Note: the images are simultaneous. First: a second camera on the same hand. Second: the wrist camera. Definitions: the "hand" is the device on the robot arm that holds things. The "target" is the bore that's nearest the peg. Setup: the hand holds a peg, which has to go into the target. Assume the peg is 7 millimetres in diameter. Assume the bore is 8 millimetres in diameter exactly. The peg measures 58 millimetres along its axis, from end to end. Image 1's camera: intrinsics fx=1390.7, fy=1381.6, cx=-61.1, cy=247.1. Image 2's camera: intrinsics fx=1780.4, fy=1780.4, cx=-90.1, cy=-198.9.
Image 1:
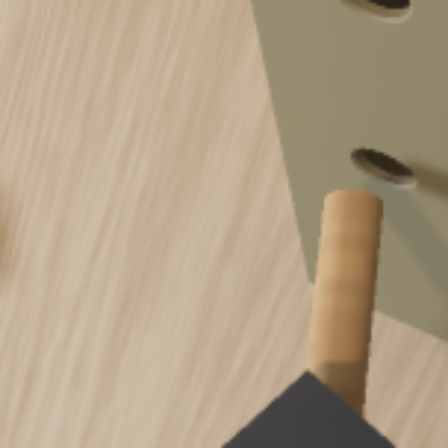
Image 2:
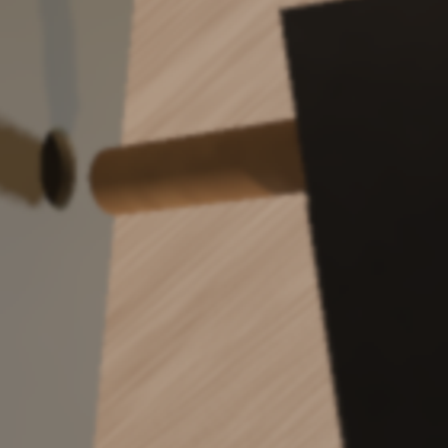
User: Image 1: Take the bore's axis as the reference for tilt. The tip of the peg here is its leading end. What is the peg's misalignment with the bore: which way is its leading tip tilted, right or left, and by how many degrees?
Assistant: Left, 20.7 degrees

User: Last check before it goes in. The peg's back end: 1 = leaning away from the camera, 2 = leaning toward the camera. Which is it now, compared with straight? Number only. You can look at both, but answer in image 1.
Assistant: 2

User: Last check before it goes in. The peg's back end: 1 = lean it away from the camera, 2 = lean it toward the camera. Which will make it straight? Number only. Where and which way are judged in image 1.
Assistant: 1

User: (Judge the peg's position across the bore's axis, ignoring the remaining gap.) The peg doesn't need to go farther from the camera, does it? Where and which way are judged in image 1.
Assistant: Yes, it does.

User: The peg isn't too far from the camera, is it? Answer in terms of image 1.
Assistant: No, it isn't.
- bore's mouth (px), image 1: (383, 169)
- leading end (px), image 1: (354, 202)
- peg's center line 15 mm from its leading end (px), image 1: (342, 314)
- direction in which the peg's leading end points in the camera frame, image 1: [0.20, -0.91, 0.37]
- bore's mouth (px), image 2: (58, 168)
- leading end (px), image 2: (113, 181)
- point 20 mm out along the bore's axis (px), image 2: (237, 166)
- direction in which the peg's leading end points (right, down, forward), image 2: [-0.61, 0.26, 0.75]
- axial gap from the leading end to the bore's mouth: 6.1 mm
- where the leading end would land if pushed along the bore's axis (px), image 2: (60, 182)
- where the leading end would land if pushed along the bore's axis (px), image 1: (377, 162)
